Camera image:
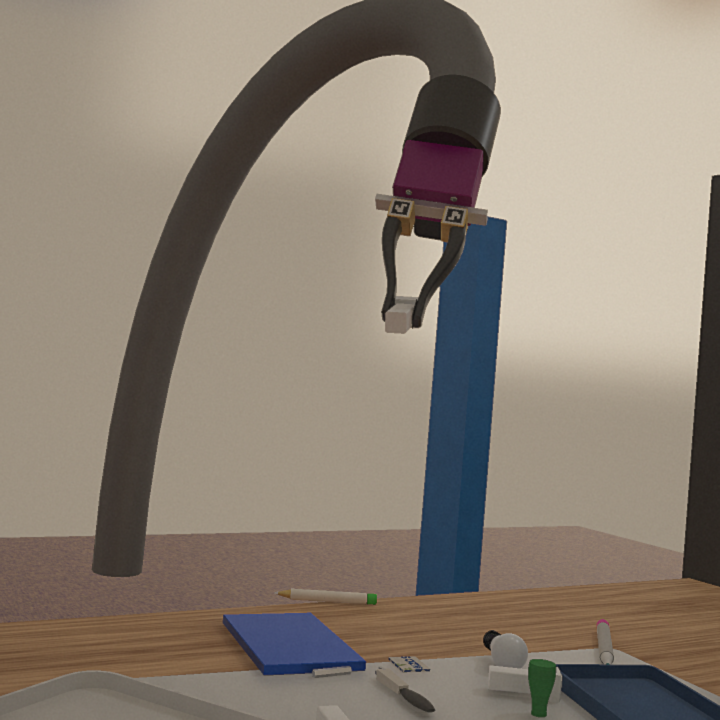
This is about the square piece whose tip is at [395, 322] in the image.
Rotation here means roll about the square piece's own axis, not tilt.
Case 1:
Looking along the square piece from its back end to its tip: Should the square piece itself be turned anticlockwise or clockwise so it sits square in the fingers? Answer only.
Anticlockwise

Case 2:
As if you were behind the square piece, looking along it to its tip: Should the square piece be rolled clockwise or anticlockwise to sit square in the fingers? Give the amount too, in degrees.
Anticlockwise, 6.0 degrees
